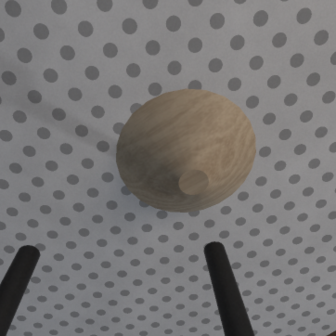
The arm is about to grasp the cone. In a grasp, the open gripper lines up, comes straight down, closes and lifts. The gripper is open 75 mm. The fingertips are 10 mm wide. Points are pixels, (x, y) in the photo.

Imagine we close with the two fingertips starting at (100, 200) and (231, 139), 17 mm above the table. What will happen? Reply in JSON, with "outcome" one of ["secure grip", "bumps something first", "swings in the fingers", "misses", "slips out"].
{"outcome": "slips out"}
